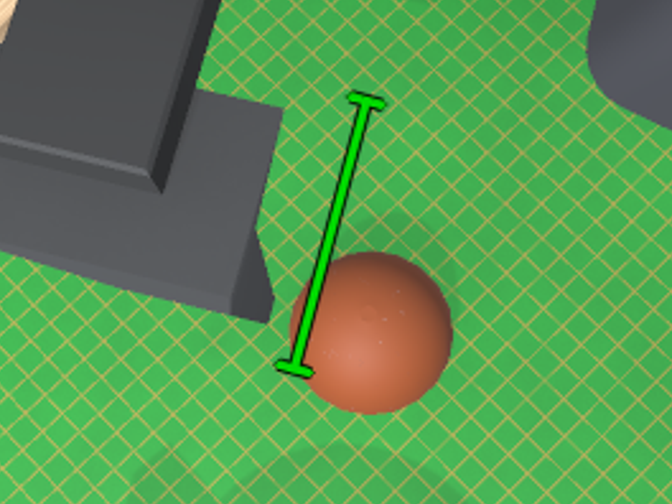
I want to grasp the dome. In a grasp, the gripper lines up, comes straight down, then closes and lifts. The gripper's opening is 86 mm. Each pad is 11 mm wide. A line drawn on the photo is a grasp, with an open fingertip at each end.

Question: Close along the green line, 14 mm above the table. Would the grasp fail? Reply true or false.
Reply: true
